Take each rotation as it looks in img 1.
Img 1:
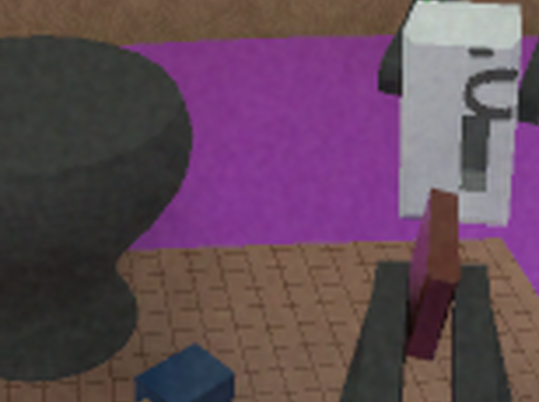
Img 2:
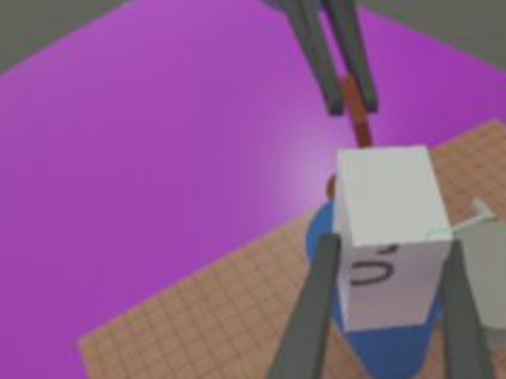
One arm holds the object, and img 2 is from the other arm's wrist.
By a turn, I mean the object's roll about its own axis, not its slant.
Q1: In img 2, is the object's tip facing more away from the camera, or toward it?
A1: toward
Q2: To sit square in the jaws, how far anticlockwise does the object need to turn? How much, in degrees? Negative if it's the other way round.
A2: 12
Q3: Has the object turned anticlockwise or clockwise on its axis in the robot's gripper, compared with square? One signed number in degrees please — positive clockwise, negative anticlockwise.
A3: 12
